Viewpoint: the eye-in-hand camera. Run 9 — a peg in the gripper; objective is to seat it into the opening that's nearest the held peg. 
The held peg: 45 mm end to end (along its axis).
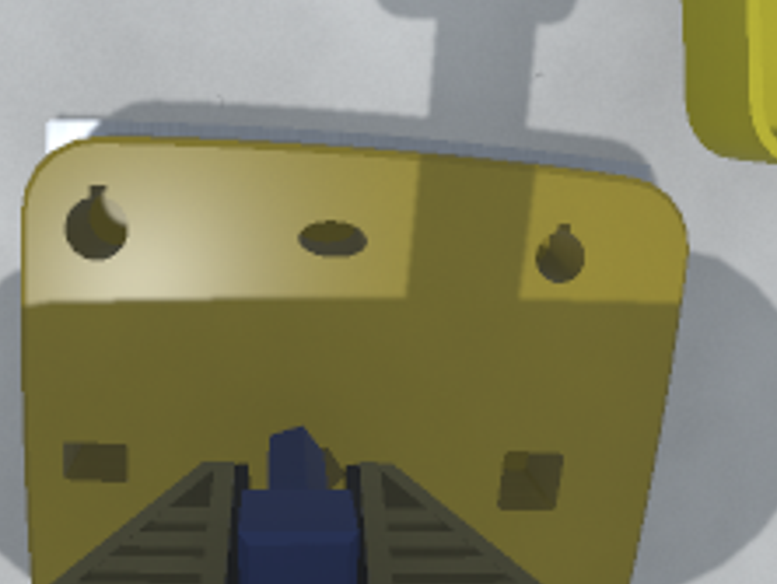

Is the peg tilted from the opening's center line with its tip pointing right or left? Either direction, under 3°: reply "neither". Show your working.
Tip at (293, 451)
30 mm back along its center line: (296, 532)
If it were straight, that would be at (300, 535)
The difference has a component of 3.4 px left
At about 8.42 px/mm, that's 3.4 / 8.42 = 0.4 mm
Its rear end leans asin(0.4 / 30) = 1° that way, so its tip points right
So: neither
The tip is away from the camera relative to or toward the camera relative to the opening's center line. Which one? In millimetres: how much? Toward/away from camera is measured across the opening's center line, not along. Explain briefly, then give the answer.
Tip at (293, 451), opening at (316, 473)
Gap along the axis ≈ 2.7 mm
Pushed straight in, it lands at (293, 445)
Its miss has a component of 30.3 px toward the camera
Scale that way ≈ 6.15 px/mm
Offset = 30.3 / 6.15 = 4.9 mm
So: Toward, 4.9 mm
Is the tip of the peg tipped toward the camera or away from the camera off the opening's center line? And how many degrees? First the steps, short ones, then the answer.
If it were straight, the peg would be seen about 20° from end-on
It's seen about 19° from end-on
Its rear end leans 20 - 19 = 1° toward the camera, so its tip points away from the camera
So: Away, 1°
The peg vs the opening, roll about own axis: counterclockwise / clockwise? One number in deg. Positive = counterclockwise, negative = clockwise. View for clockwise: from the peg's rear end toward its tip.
3
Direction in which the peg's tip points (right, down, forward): [-0.04, -0.30, 0.95]
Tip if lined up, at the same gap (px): (317, 479)
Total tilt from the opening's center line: 1°
